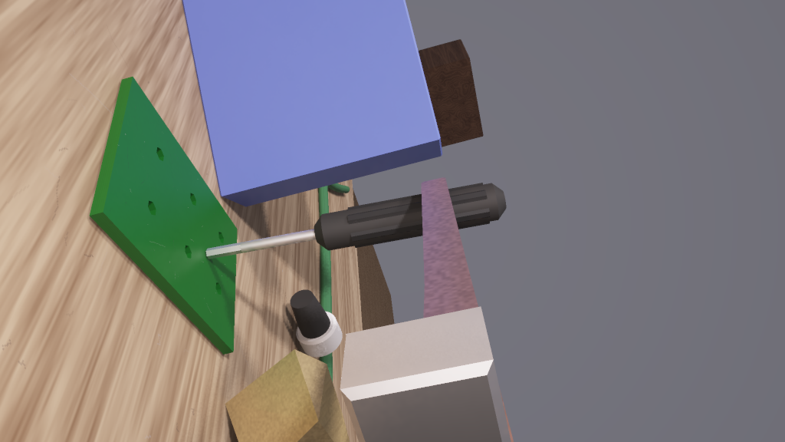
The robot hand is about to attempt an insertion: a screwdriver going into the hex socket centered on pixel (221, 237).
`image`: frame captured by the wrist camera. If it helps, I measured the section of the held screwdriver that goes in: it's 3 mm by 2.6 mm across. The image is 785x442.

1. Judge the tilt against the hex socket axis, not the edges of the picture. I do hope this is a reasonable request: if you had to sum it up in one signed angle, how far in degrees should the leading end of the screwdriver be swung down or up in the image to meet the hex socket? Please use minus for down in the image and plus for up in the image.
-4°
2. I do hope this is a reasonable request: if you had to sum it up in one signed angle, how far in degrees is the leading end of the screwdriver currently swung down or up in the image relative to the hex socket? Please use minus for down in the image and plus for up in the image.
+4°
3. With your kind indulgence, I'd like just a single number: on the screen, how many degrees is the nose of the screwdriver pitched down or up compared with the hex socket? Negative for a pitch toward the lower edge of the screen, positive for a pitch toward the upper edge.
+4°
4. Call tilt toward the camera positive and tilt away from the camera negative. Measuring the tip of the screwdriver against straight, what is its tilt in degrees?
+2°
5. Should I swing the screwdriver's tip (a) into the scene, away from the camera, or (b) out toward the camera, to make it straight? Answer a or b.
a
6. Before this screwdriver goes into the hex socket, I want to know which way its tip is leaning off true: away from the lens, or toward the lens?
Toward the lens
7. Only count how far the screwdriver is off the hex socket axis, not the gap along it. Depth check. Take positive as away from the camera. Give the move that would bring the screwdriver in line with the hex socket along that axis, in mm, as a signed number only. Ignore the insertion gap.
+14.4
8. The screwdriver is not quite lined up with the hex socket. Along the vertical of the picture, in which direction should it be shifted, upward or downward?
Upward
